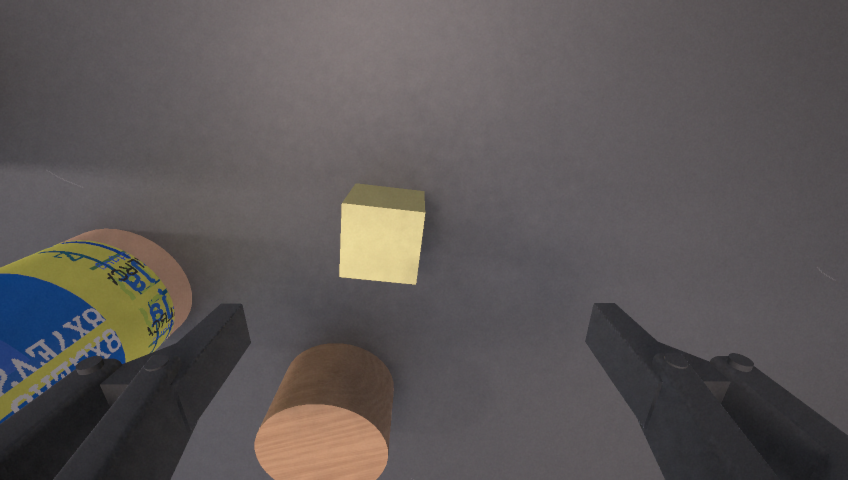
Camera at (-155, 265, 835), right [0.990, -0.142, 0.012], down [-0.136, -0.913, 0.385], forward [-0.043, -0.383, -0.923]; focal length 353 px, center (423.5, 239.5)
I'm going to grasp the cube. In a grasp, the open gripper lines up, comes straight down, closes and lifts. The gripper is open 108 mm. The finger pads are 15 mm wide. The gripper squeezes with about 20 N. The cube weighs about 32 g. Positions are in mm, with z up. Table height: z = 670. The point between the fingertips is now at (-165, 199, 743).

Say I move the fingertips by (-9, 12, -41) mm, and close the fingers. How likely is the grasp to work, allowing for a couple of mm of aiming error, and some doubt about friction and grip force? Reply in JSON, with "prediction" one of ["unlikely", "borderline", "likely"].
{"prediction": "borderline"}

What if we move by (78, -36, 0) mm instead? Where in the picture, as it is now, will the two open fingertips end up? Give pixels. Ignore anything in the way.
(503, 382) and (812, 381)

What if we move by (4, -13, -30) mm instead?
(299, 303) and (565, 303)
